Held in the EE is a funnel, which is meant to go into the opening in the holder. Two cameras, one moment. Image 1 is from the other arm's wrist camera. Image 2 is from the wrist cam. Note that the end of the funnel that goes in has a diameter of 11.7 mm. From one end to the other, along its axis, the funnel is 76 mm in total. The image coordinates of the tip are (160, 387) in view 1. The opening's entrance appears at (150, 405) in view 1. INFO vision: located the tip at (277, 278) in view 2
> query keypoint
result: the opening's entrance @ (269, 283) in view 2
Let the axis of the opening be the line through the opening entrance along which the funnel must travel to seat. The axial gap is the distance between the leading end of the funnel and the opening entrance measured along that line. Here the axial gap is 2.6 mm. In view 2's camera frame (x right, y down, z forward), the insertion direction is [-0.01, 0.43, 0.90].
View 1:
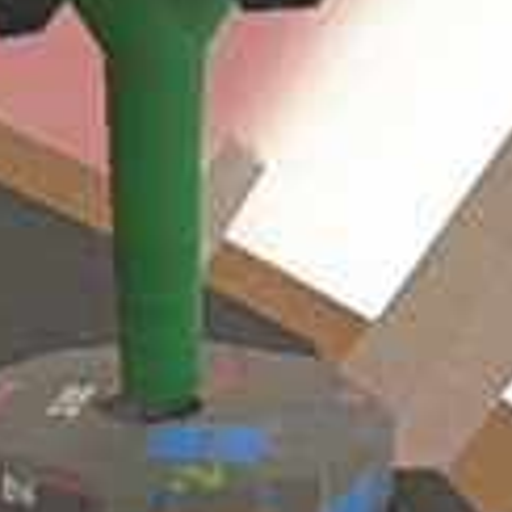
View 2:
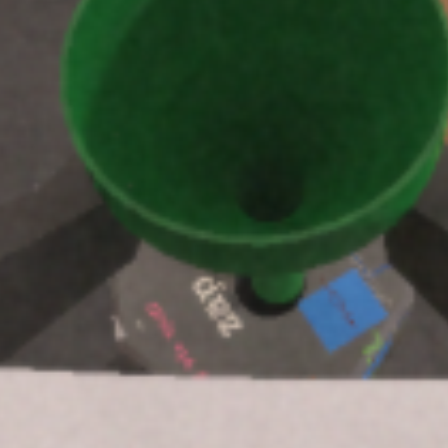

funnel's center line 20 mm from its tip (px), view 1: (157, 220)
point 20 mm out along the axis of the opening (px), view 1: (147, 241)
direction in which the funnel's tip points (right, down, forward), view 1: [0.00, 0.92, 0.39]
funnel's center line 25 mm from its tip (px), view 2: (272, 227)
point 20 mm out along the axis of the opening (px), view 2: (264, 244)
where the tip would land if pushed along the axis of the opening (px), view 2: (278, 283)
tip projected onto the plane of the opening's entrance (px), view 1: (160, 408)
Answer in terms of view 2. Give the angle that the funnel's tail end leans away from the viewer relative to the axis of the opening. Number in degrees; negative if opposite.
0
